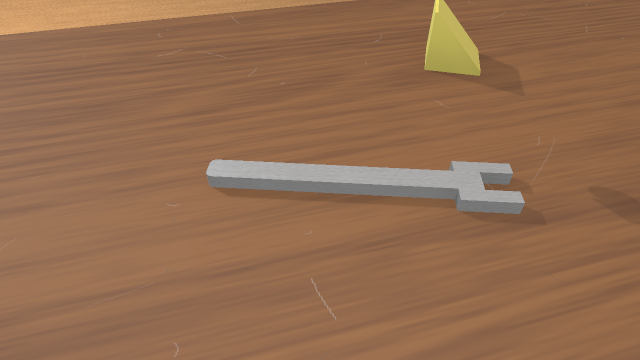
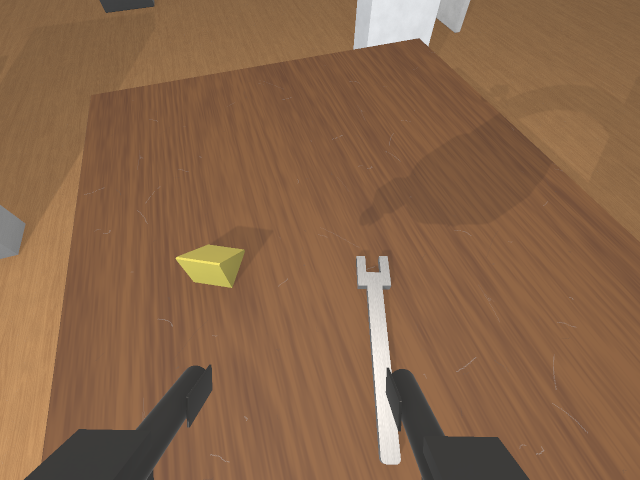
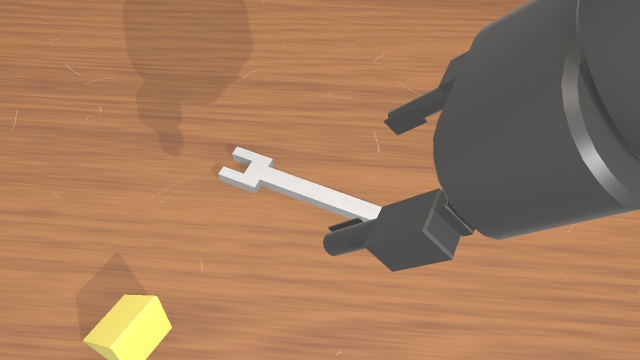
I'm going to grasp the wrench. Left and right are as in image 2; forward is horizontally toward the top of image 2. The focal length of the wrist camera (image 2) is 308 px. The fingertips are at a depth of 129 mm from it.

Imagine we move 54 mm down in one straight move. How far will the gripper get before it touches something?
All the way
